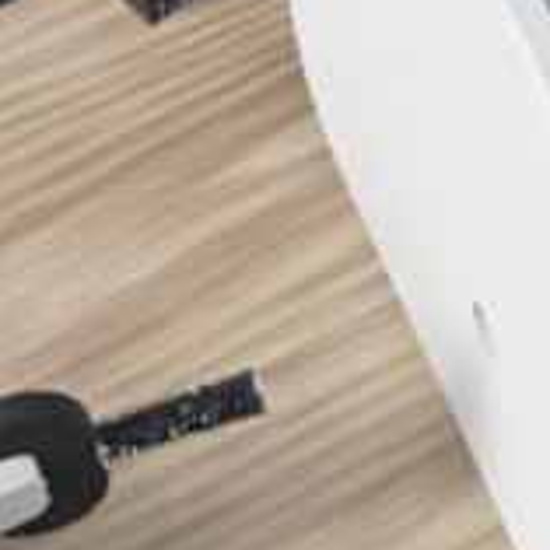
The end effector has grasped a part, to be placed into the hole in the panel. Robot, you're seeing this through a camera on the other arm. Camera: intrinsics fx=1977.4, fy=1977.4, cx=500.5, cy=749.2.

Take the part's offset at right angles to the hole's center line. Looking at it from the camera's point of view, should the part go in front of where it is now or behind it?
behind
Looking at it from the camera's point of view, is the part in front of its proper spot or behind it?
front
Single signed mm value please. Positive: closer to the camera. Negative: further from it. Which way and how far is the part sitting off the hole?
4.8
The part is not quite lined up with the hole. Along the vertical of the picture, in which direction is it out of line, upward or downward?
Upward
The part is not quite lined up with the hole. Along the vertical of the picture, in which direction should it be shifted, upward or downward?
Downward
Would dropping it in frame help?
Yes
